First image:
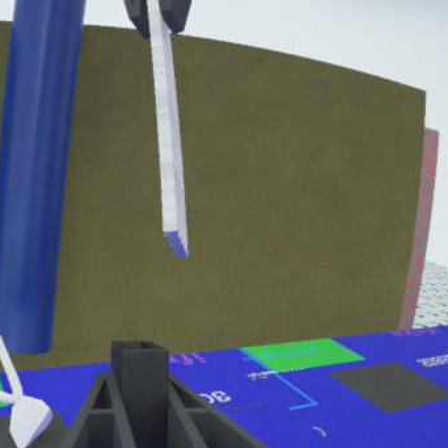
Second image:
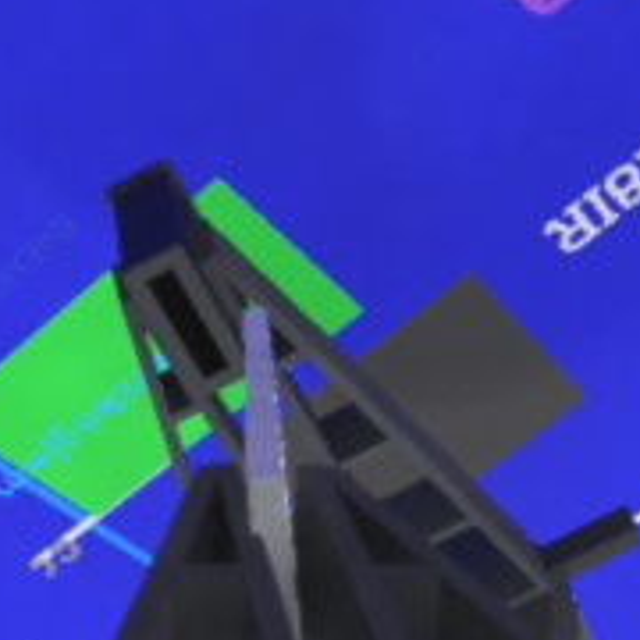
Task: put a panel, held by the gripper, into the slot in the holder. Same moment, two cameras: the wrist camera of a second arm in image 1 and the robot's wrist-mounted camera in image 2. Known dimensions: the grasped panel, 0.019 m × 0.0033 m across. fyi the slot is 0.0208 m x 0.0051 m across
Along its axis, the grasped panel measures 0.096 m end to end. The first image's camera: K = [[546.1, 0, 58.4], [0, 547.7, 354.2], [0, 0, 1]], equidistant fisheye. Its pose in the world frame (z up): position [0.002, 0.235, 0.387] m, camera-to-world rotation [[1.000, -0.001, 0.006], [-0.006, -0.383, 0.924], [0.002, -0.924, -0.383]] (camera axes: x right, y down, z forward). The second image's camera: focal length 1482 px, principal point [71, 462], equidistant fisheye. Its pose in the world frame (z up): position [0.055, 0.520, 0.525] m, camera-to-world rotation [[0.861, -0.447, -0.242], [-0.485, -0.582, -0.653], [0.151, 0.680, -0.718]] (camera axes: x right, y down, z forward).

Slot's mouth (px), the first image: [137, 344]
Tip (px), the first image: [176, 245]
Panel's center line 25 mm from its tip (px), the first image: [171, 160]
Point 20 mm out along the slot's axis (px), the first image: [138, 266]
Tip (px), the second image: [262, 370]
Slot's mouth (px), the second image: [188, 324]
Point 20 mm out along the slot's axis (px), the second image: [198, 376]
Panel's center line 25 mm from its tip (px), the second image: [265, 406]
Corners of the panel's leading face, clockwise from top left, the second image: [243, 309], [265, 306], [280, 430], [259, 433]
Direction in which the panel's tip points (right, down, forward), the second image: [0.11, -0.25, 0.96]
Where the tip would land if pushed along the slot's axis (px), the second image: [244, 304]
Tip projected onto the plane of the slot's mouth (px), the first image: [175, 345]
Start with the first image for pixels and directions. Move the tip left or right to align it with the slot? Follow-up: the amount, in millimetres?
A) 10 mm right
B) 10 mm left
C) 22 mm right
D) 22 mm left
B
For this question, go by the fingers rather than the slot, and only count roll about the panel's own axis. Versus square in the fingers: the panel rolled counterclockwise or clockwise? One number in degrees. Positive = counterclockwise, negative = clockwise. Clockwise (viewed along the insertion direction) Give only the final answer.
+9
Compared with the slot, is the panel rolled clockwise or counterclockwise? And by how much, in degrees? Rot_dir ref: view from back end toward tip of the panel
21° clockwise
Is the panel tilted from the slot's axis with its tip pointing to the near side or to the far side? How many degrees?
15° to the near side
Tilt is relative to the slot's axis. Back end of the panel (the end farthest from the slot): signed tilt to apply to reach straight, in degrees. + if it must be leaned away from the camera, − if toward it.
-15°
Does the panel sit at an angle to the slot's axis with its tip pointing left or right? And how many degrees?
1° right
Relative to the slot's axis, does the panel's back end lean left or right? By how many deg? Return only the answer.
1° left
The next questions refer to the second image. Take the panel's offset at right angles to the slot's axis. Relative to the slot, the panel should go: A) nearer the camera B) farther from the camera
B
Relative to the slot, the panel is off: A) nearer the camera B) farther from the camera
A
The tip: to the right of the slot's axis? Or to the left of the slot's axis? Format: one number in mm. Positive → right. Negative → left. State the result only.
+10
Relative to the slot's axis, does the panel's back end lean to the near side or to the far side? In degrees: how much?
15° to the near side
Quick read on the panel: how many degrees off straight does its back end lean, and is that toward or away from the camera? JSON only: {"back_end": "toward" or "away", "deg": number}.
{"back_end": "toward", "deg": 15}
